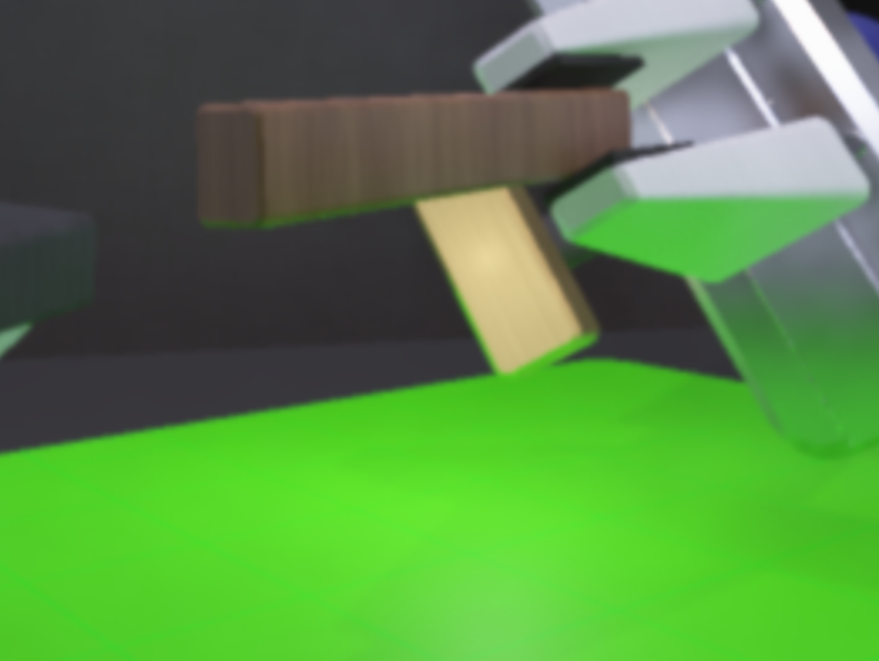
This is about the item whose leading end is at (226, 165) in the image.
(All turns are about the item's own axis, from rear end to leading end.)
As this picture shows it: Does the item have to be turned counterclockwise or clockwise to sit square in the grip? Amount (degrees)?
Counterclockwise, 29°

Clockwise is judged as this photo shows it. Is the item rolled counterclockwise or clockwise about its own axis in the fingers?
Clockwise

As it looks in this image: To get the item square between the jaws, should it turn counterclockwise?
Yes

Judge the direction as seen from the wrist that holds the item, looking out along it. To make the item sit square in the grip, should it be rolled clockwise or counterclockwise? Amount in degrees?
Clockwise, 29°
